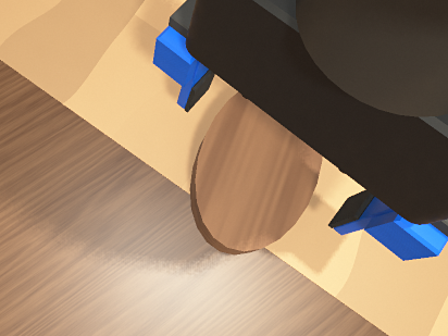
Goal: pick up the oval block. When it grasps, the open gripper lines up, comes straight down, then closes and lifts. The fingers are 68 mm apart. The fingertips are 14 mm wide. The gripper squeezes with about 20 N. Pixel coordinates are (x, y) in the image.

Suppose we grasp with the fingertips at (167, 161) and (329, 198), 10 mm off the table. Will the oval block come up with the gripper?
Yes.
